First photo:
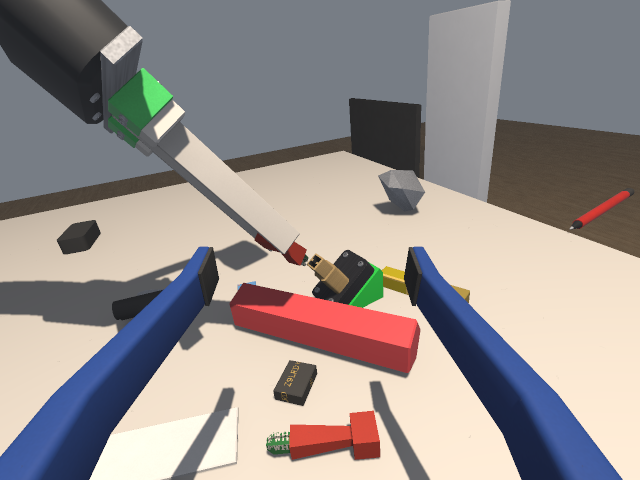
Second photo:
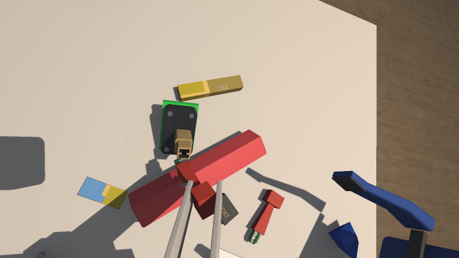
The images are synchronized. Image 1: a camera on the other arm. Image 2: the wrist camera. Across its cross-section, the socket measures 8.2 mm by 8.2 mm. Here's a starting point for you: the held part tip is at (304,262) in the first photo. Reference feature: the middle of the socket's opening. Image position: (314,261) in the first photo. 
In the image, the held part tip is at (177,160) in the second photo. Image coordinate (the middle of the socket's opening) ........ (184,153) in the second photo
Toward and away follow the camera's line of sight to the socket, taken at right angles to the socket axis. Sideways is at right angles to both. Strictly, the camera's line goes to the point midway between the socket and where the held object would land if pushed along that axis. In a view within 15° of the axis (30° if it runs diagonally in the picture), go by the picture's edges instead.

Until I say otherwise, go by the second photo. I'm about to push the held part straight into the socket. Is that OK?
Not yet. Tilt the held part's back end 19.1° to the left and 4.0° nearer to the camera, pivoting on its tip. Turn it 18.9° clockwise, as seen from its back end. Move the held part 6 mm to the right and 4 mm nearer to the camera. Then slide it straight in.
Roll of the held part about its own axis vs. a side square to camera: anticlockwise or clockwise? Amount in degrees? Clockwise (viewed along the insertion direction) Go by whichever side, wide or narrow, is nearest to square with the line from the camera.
Unclear from this view: probably between 35.0° clockwise and 3.0° clockwise. I'd look again from closer, or from another side.
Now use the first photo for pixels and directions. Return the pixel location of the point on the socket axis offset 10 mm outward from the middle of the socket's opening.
(307,254)
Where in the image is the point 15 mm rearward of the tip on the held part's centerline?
(296,255)
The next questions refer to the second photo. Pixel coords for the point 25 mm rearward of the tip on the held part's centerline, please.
(189,177)
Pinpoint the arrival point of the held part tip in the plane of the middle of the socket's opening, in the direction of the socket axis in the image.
(177,158)
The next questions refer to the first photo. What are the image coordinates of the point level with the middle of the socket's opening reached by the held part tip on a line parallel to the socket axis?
(306,264)
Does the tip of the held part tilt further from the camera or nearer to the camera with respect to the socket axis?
Further
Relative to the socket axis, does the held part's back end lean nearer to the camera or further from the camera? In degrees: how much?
19.5° nearer
